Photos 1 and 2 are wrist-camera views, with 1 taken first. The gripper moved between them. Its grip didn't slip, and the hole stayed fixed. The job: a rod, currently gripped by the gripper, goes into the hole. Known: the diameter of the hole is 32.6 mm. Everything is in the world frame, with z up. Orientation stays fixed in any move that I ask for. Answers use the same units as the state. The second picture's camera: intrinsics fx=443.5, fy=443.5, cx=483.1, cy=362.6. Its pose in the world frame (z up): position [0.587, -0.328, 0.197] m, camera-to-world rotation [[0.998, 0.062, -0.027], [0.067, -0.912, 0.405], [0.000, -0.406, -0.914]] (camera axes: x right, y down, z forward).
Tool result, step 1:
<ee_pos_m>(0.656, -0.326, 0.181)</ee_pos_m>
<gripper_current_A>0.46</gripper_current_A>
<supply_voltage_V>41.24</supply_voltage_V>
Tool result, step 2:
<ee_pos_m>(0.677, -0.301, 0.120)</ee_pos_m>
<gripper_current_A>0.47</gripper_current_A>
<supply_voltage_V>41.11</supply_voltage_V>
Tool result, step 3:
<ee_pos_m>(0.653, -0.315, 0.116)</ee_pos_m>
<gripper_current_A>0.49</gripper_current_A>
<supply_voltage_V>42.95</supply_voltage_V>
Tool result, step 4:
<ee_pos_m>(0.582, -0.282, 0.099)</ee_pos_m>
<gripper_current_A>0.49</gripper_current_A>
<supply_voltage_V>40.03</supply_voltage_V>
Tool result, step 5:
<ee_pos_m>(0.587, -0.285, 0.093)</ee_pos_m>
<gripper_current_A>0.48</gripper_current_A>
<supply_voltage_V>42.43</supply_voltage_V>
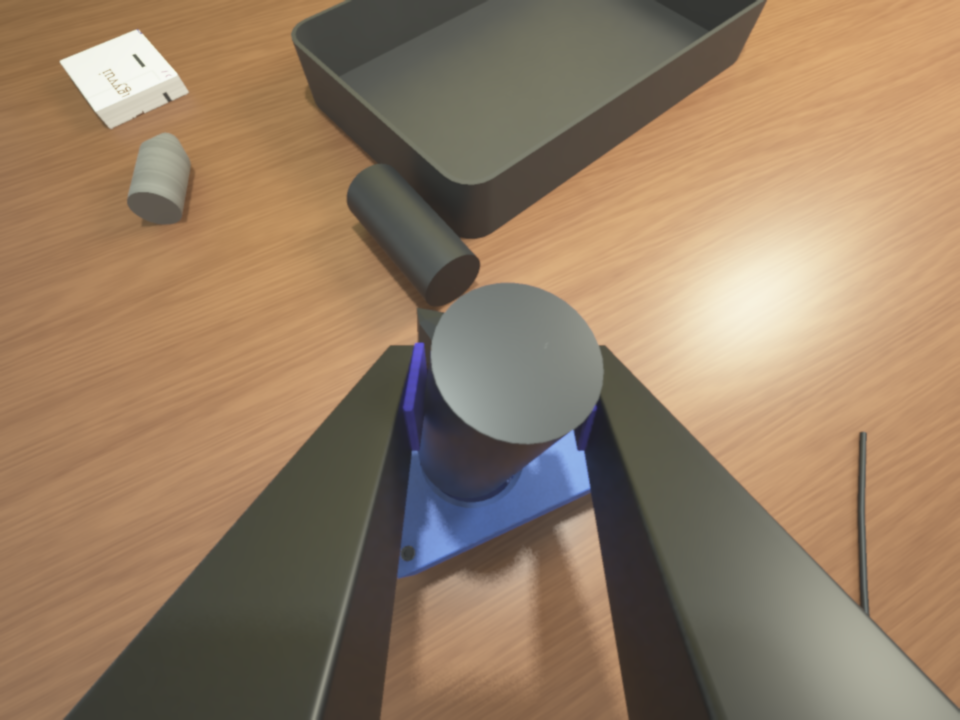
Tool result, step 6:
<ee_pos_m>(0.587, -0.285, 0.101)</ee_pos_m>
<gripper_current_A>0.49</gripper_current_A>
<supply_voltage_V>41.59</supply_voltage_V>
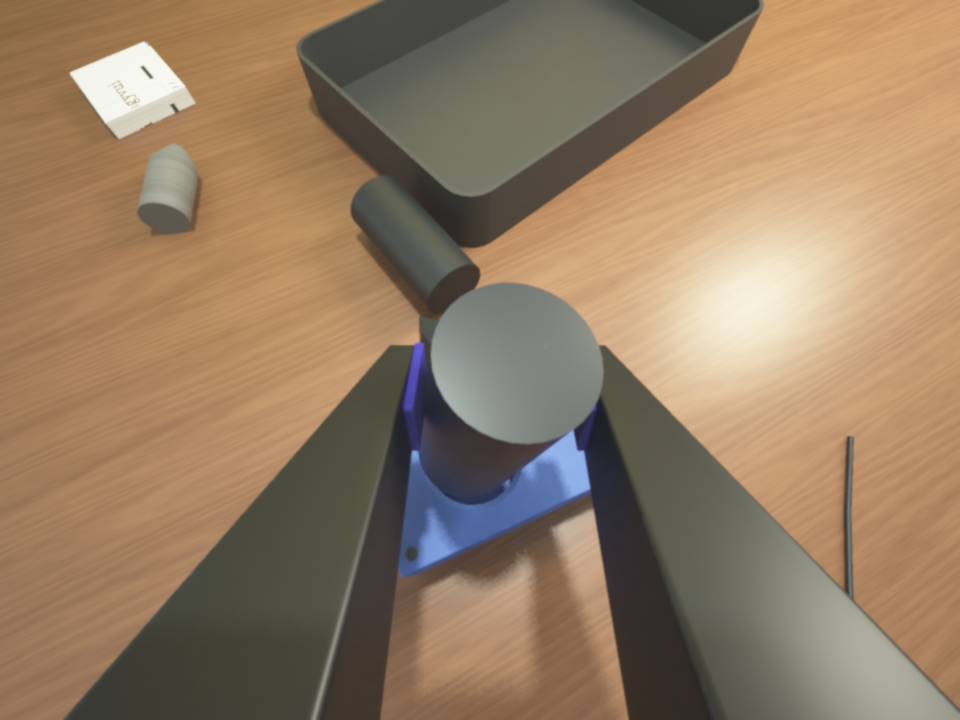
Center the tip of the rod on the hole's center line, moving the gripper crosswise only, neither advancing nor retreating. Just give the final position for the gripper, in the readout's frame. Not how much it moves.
(0.588, -0.284, 0.101)

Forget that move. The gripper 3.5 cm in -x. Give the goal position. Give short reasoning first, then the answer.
Now at (0.587, -0.285, 0.101)
Move by (-0.035, 0.000, 0.000)
x: 0.587 - 0.035 = 0.552
y: -0.285 + 0.000 = -0.285
z: 0.101 + 0.000 = 0.101
=> (0.552, -0.285, 0.101)
